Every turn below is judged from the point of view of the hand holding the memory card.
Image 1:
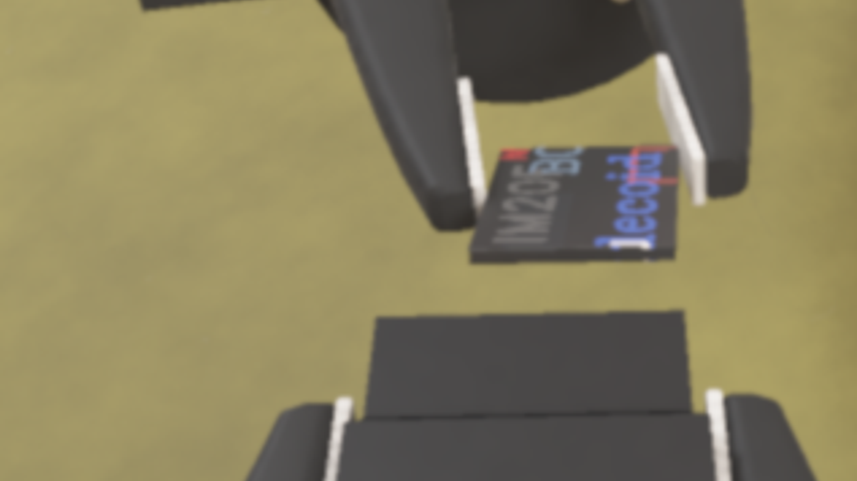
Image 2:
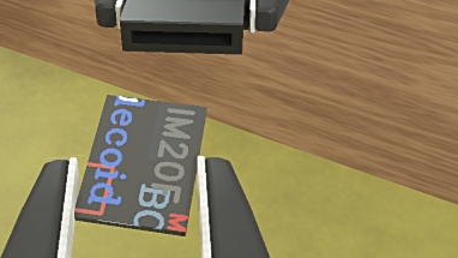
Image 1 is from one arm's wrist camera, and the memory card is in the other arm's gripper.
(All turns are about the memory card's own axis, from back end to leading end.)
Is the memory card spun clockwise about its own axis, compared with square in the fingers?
no
